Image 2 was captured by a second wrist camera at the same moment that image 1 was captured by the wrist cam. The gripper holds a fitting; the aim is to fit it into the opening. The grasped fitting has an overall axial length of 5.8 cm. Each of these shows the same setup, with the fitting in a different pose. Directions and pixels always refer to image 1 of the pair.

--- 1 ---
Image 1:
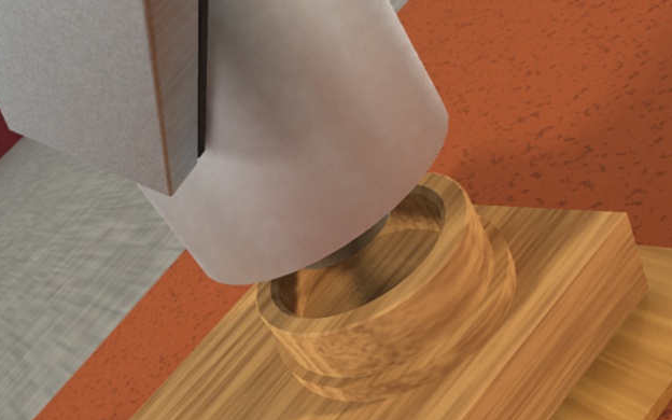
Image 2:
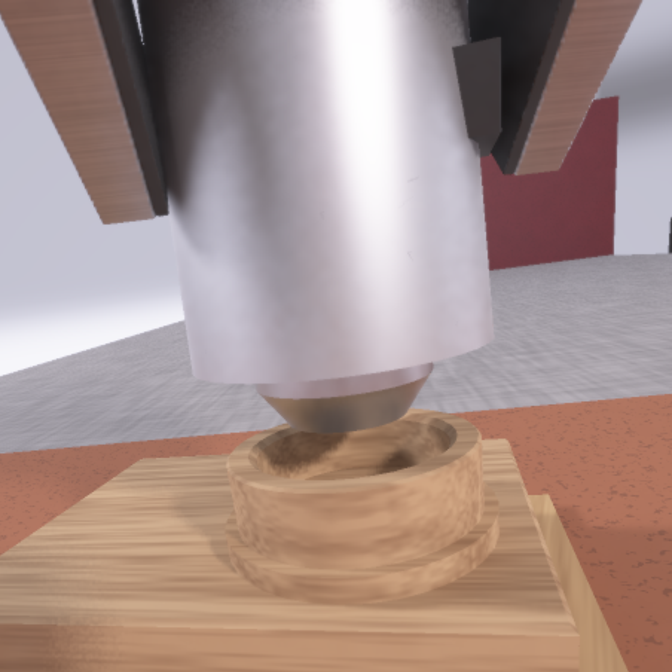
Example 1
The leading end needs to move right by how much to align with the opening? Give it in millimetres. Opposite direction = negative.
0.0
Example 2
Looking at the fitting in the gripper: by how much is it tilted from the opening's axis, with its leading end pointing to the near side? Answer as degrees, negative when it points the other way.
0
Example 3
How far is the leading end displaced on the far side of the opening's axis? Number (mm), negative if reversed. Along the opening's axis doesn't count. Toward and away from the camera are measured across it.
0.0
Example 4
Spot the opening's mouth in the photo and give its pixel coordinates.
[349, 247]

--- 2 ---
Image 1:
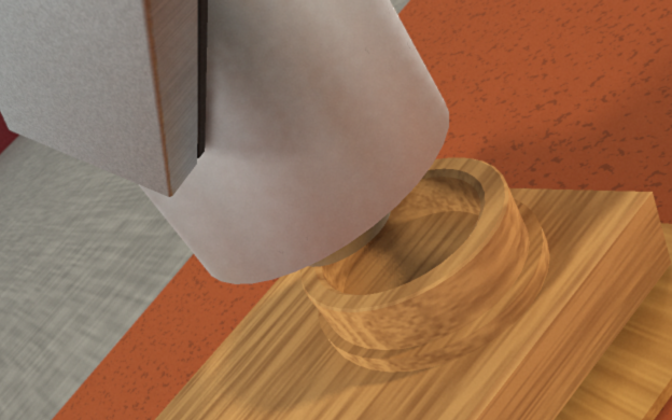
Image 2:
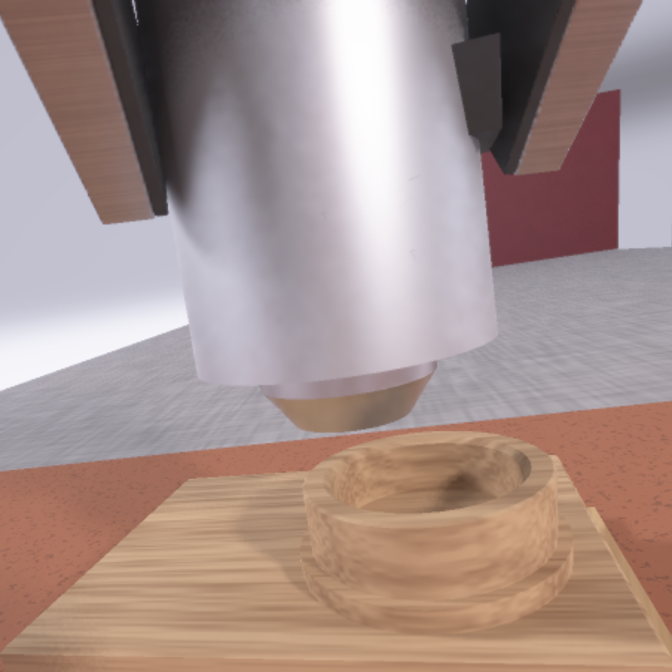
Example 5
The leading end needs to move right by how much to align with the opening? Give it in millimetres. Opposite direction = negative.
6.8
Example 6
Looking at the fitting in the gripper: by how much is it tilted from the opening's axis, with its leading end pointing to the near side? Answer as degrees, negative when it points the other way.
0
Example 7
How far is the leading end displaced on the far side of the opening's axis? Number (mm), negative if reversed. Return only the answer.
-6.8
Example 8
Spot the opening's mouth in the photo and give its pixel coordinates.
[391, 229]

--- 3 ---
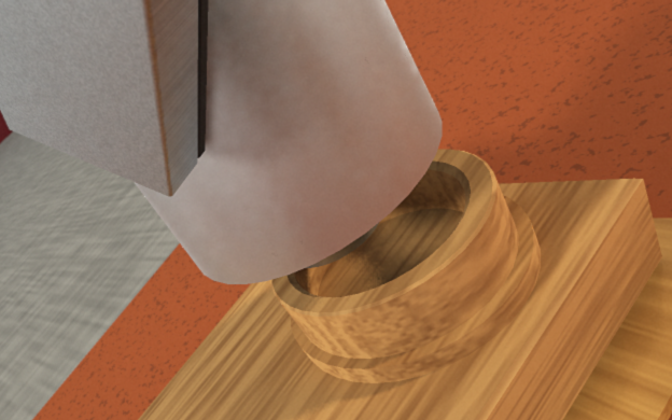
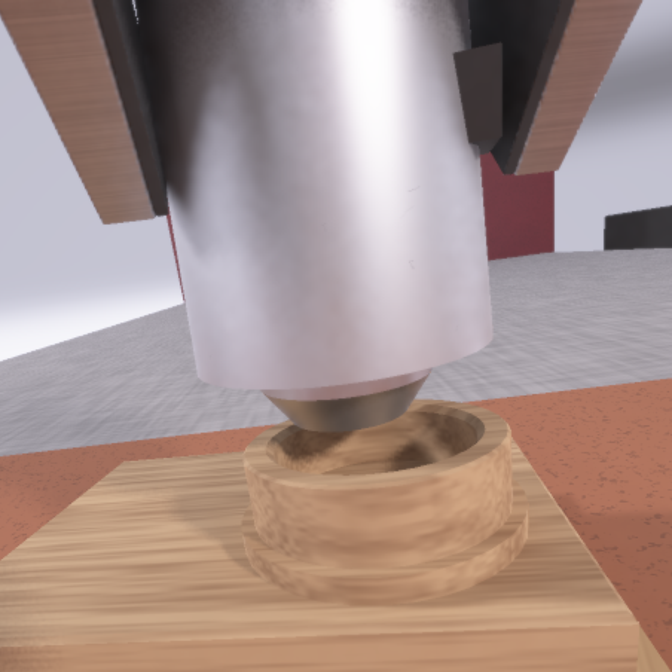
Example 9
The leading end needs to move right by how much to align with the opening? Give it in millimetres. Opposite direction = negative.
5.3
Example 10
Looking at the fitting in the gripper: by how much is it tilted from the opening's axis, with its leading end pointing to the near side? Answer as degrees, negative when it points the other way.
-2
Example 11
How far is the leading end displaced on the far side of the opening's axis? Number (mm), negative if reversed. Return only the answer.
1.7
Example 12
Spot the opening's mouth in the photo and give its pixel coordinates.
[369, 226]

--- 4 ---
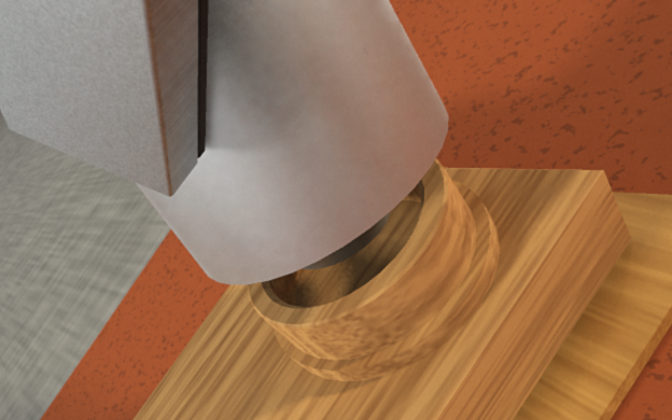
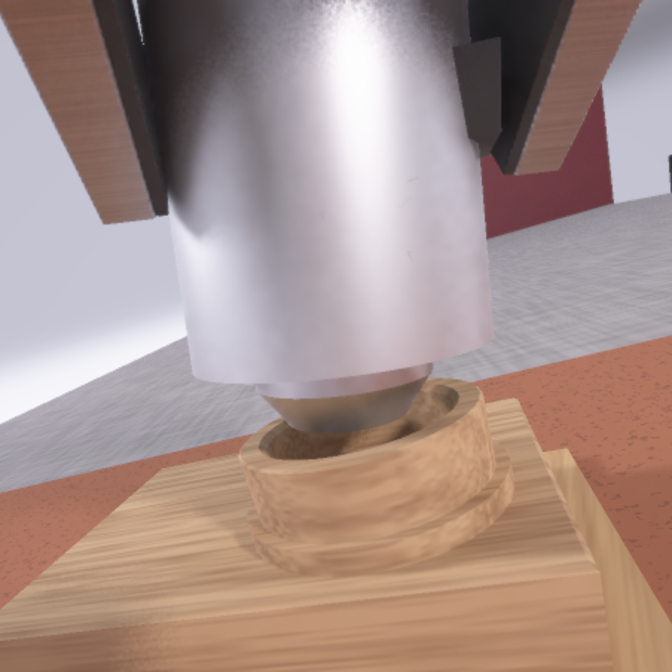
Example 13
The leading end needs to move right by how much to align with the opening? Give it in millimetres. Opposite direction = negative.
-0.6
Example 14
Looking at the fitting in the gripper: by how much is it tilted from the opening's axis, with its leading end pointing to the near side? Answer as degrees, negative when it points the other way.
5
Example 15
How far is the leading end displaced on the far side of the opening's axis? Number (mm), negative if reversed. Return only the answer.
-2.6
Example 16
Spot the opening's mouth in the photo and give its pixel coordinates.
[334, 231]

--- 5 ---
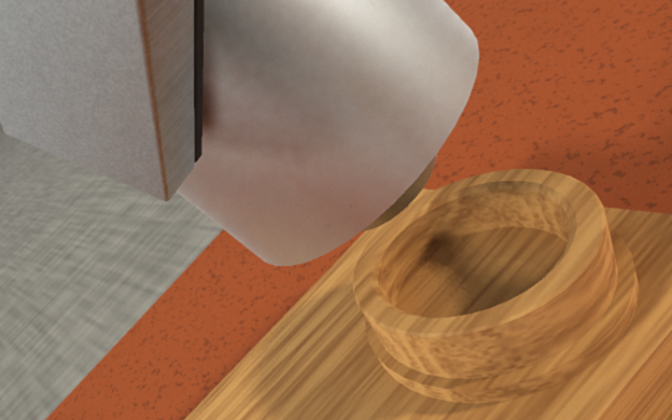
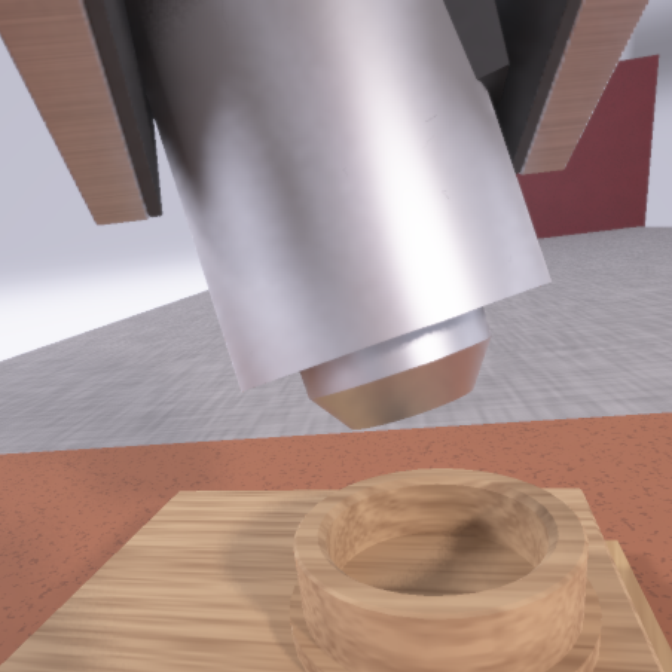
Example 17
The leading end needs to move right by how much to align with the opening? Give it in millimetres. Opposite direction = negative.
6.2
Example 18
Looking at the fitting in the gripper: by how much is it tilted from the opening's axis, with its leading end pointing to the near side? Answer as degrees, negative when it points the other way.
-2
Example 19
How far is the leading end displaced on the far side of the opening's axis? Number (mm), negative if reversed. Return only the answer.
3.9
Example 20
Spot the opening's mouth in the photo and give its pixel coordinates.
[462, 245]

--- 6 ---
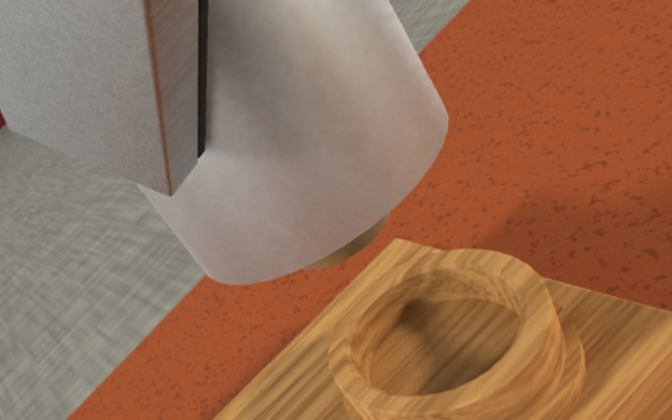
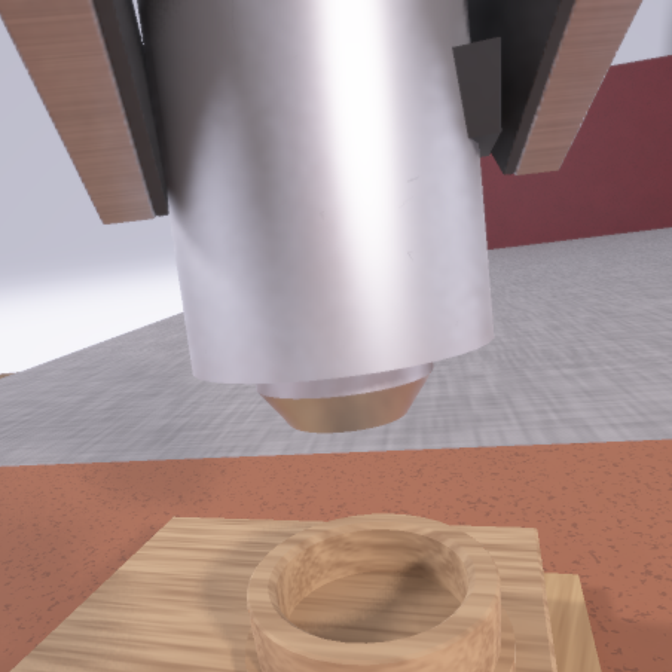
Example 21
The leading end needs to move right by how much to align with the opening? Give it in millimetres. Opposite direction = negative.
4.8
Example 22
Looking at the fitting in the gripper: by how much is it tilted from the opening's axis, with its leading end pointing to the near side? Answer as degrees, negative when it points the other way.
2
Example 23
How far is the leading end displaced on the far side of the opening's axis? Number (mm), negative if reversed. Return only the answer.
4.4
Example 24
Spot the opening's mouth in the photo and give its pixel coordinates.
[426, 323]
